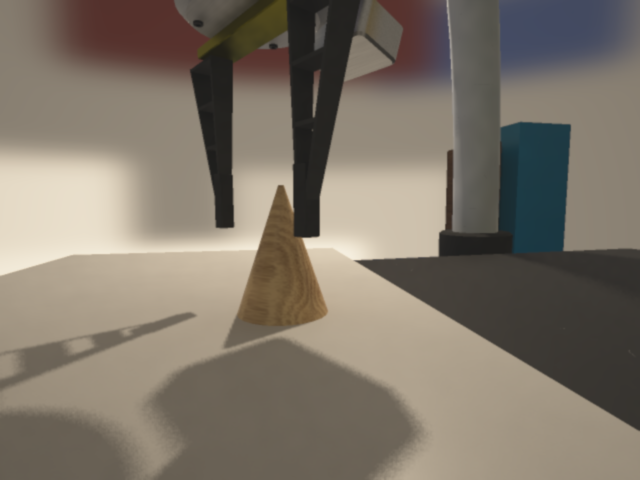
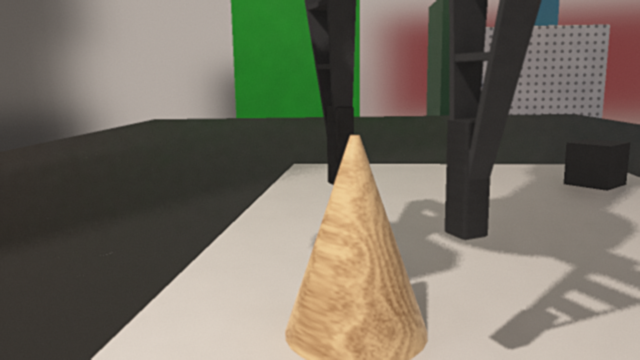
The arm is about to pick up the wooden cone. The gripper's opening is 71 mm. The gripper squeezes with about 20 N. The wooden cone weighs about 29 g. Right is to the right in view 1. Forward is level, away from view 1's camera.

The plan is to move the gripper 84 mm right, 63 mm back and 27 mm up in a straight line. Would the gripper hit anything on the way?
Yes.
